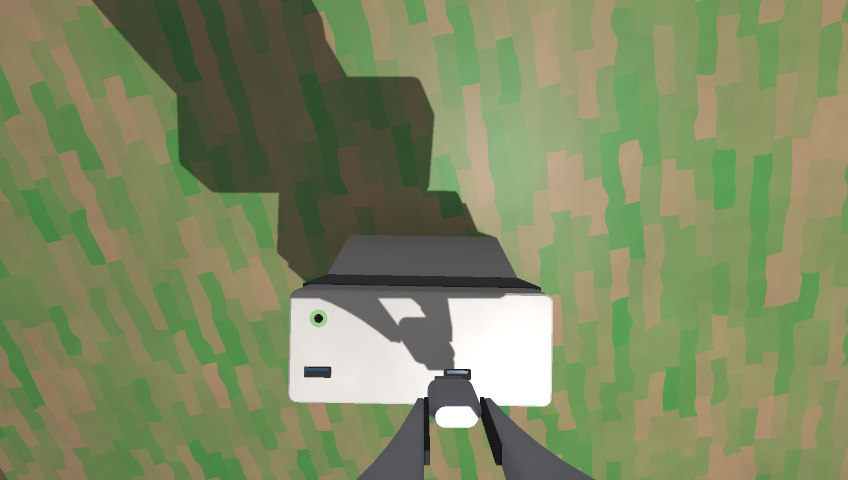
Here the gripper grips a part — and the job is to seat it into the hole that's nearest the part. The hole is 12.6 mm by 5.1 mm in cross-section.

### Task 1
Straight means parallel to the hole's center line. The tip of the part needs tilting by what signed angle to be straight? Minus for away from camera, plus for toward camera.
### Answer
+2°
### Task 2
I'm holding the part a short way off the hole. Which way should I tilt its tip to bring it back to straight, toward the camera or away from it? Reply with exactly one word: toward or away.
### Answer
toward
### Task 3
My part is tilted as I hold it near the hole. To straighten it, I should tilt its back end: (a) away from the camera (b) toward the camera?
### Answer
a
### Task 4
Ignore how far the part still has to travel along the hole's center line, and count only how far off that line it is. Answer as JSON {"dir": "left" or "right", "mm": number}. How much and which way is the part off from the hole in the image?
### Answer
{"dir": "left", "mm": 4.5}
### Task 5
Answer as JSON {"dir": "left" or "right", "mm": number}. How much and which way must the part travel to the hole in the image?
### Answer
{"dir": "right", "mm": 4.5}
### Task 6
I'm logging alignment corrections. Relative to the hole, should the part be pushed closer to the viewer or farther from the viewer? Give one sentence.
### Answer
It should be pushed farther from the viewer.
